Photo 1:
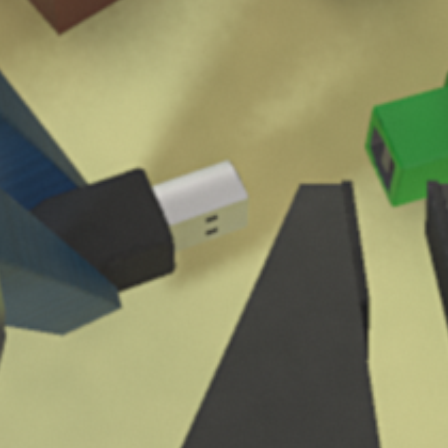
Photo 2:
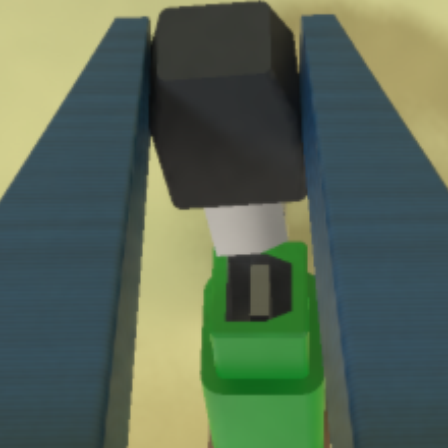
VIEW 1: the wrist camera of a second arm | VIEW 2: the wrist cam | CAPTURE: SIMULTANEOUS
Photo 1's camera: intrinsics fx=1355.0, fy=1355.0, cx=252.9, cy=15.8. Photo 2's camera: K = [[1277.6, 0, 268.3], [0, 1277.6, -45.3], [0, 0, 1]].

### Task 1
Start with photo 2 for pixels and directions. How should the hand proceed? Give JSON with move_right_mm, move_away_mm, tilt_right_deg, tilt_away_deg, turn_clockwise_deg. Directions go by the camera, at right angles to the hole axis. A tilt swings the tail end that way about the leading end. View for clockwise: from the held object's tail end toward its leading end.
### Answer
{"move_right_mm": 0.2, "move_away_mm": 2.5, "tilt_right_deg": 4, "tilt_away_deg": 0, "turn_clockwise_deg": 2}

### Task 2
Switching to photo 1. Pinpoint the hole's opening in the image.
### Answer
(381, 157)

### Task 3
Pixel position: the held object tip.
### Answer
(239, 190)

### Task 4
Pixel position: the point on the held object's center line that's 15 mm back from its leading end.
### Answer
(139, 226)

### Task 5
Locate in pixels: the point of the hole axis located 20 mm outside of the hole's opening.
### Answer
(252, 195)

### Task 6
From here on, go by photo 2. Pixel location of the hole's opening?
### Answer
(259, 287)

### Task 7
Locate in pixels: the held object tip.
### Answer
(252, 219)

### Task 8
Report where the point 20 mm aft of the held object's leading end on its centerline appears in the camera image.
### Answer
(230, 116)

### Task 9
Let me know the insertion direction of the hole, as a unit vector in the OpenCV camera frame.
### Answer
[0.03, 0.63, 0.78]

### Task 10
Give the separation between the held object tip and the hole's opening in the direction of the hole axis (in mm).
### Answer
22.0

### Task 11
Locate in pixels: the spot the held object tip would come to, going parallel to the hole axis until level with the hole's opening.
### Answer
(259, 307)

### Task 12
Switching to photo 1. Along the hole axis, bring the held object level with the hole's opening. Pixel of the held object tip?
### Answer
(383, 148)
